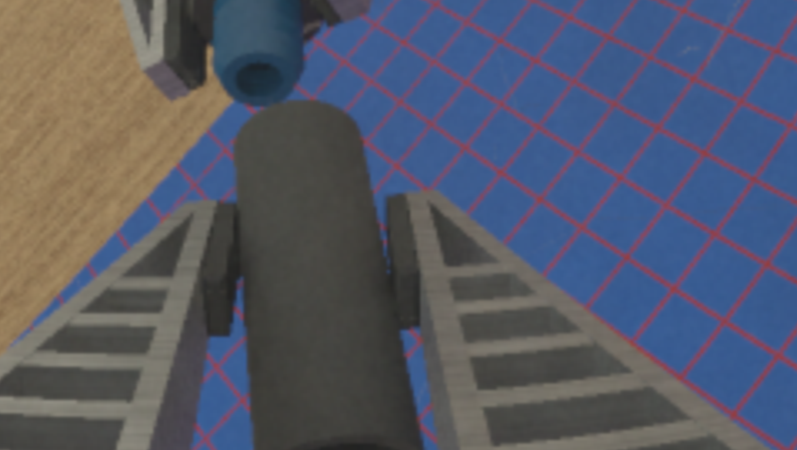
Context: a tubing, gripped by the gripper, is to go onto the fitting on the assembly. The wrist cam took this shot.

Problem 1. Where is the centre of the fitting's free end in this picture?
x=258, y=80

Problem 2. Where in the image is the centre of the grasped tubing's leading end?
x=297, y=145

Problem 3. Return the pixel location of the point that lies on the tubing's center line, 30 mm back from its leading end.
x=325, y=358

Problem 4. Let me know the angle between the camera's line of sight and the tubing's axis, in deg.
44 degrees

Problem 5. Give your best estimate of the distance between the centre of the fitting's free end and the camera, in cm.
13.2 cm

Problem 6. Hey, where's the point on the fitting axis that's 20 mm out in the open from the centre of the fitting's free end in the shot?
x=261, y=202

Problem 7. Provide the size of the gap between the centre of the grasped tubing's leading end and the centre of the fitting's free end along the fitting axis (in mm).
11 mm

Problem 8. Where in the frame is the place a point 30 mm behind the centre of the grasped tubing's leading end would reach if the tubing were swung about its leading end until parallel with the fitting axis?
x=311, y=366

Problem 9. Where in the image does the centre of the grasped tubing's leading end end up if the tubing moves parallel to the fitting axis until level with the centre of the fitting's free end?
x=293, y=79

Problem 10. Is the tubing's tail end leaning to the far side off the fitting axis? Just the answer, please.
no

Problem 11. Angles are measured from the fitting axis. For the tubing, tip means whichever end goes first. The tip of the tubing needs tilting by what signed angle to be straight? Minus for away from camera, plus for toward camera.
+2°

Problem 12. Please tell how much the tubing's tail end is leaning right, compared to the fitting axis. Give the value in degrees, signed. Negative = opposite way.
3

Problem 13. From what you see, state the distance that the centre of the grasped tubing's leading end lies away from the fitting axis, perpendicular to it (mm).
4 mm
